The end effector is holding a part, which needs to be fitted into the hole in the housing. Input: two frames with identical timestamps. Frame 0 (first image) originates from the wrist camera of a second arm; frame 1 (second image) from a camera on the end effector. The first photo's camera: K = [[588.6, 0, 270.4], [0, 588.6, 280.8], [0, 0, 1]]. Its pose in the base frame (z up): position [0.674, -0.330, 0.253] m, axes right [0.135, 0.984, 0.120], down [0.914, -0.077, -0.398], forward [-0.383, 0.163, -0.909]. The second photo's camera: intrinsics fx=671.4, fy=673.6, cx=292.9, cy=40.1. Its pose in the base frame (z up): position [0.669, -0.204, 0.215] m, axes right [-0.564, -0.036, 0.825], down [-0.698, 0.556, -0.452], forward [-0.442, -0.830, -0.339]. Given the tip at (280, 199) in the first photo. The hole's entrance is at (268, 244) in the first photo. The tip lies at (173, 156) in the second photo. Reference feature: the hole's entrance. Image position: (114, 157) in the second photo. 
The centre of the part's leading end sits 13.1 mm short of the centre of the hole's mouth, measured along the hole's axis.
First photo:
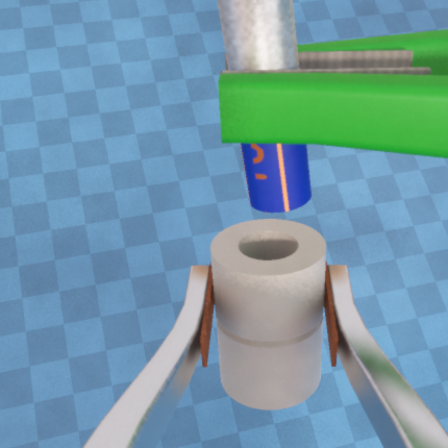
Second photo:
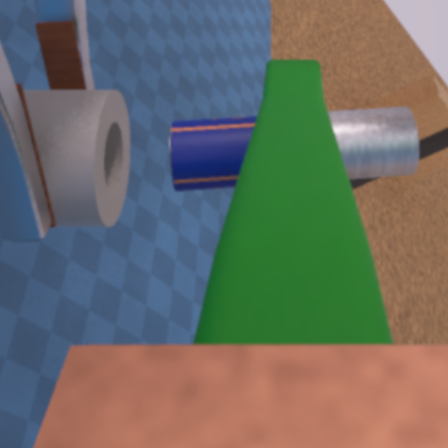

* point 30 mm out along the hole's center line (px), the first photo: (266, 124)
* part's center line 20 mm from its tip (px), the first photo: (269, 113)
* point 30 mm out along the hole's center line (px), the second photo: (256, 157)
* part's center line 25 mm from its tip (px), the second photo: (293, 148)
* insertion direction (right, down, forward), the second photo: [-1.00, 0.00, 0.00]
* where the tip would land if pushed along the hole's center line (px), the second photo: (109, 156)
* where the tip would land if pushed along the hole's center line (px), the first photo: (280, 249)
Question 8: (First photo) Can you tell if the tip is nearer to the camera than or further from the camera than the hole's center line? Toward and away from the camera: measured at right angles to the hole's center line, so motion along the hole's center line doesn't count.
nearer
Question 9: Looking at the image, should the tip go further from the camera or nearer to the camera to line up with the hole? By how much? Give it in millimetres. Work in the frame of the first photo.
2.3 mm further
